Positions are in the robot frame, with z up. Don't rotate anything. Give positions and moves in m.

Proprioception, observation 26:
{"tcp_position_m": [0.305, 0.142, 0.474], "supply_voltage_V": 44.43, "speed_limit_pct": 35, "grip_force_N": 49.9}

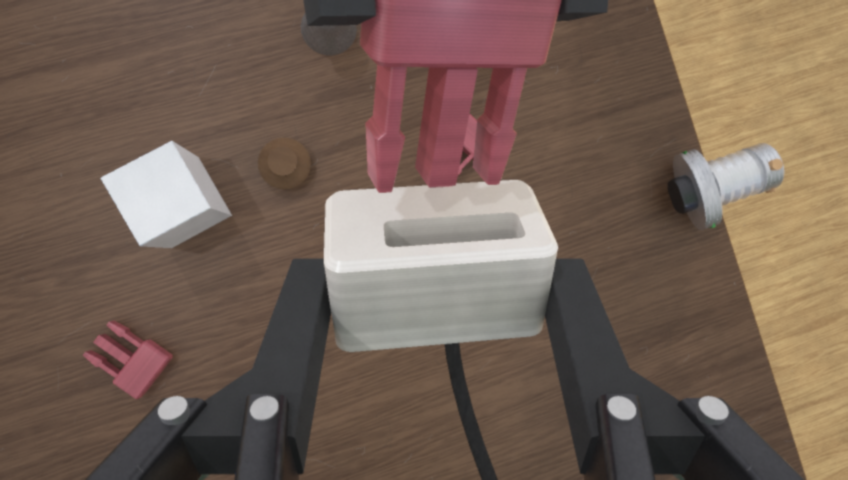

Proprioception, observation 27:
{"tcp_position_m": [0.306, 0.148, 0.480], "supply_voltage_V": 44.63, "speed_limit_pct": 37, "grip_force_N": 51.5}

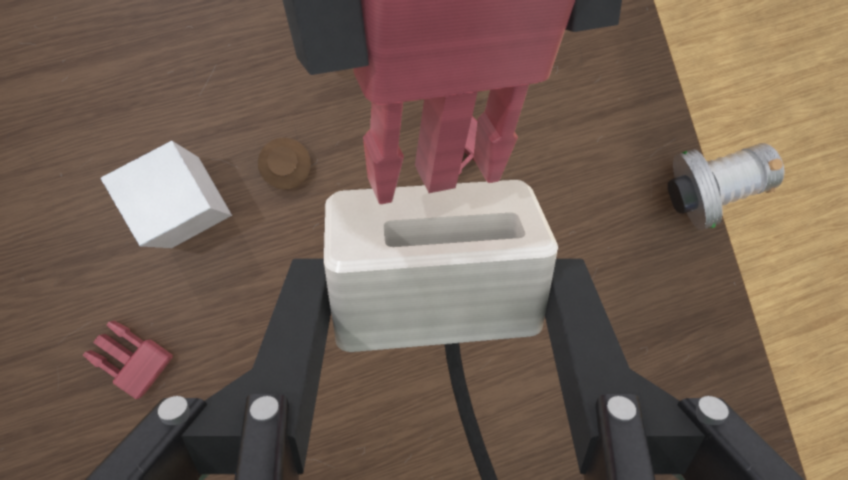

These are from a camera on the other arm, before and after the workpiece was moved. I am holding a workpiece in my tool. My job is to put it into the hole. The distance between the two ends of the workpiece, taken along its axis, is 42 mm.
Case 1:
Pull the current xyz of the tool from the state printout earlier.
[0.306, 0.148, 0.480]
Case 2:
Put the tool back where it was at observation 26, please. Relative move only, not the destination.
[-0.001, -0.006, -0.006]
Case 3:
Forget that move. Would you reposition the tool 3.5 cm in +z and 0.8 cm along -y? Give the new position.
[0.306, 0.140, 0.515]
